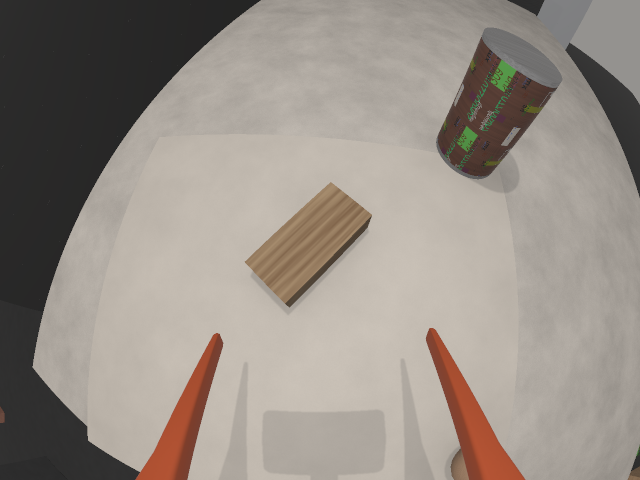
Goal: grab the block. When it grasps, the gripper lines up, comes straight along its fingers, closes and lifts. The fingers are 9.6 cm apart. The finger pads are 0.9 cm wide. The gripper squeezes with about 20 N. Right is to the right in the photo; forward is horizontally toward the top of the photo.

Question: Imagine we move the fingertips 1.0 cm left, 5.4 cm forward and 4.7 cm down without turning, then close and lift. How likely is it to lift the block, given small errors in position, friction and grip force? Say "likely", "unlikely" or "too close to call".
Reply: likely

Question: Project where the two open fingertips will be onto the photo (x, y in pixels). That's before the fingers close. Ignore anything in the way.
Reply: [239, 258] and [380, 254]

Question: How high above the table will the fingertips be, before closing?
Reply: 1.6 cm

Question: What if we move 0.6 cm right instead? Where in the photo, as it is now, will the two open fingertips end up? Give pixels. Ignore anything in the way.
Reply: [232, 339] and [437, 332]

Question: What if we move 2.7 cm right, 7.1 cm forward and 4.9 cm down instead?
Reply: [293, 235] and [427, 232]
